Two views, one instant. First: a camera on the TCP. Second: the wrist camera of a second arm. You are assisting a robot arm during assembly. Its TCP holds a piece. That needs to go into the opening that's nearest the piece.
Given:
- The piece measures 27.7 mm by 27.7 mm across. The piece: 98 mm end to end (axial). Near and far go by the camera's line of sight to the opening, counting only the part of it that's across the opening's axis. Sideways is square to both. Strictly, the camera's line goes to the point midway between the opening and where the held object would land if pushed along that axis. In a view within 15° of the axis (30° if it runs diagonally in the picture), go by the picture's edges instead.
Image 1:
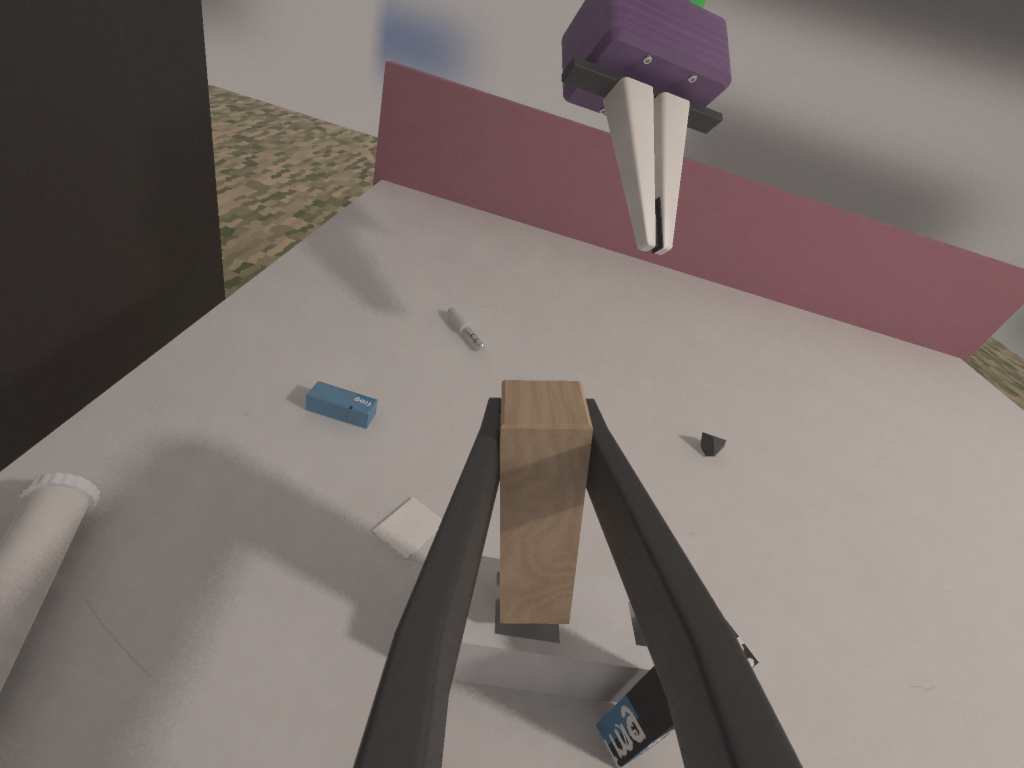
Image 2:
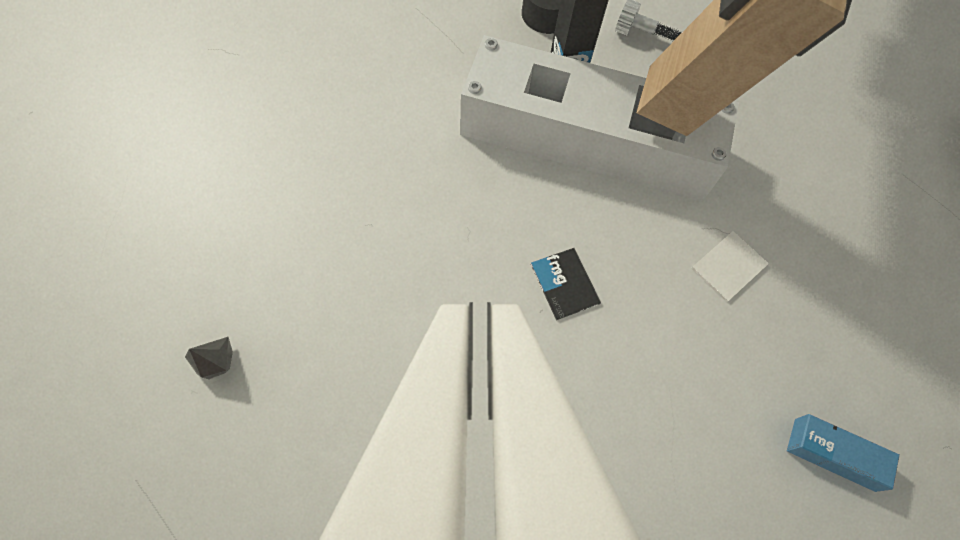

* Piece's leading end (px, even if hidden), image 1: [533, 594]
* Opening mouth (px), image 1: [527, 605]
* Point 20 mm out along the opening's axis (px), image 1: [540, 581]
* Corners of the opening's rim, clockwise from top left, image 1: [496, 571], [555, 581], [560, 643], [494, 633]
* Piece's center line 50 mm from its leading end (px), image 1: [538, 509]
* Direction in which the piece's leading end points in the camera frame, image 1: [-0.01, 0.86, 0.52]
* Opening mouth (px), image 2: [661, 113]
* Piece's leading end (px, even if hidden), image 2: [666, 102]
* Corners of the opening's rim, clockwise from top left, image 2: [639, 84], [693, 99], [684, 143], [628, 128]
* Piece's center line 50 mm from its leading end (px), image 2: [730, 45]
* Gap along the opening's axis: 9.1 mm
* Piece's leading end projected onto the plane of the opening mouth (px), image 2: [661, 113]
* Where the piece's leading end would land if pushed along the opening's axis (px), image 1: [527, 605]
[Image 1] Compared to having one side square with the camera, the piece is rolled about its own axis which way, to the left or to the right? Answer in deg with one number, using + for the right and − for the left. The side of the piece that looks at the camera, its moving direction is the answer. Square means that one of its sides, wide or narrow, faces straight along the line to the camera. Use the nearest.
5
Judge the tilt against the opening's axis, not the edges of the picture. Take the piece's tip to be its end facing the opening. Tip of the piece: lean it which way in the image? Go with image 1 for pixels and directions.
Left
